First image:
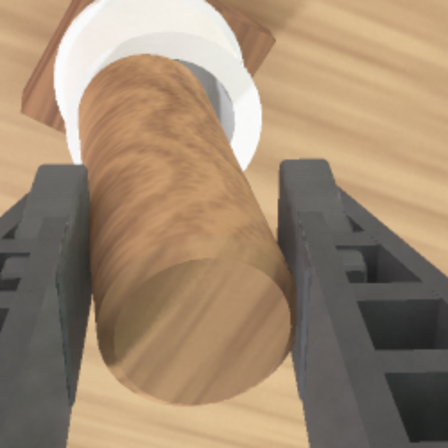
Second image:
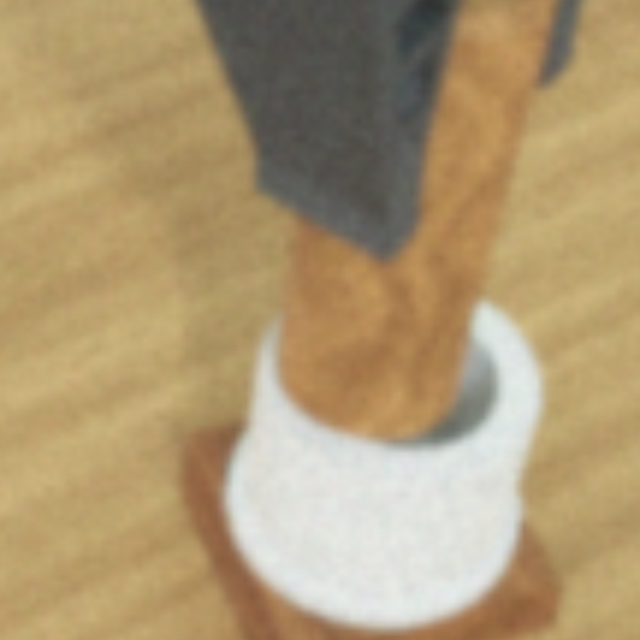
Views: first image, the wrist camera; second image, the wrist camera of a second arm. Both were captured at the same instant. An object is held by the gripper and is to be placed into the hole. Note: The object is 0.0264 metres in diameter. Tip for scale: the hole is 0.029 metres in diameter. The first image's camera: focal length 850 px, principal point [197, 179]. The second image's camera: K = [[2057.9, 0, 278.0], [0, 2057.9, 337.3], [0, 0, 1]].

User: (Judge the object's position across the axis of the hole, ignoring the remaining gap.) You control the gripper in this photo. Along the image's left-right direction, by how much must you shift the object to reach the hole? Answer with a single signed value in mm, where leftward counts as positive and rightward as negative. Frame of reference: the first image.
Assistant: -4 mm

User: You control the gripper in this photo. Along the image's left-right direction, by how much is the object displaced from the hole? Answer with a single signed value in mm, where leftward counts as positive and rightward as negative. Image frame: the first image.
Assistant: +4 mm

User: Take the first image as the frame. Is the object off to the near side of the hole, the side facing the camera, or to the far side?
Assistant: near

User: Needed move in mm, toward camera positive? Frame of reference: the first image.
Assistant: -4 mm

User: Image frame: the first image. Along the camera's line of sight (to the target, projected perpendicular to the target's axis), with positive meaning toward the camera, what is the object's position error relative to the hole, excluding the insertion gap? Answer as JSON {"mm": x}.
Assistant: {"mm": 4}
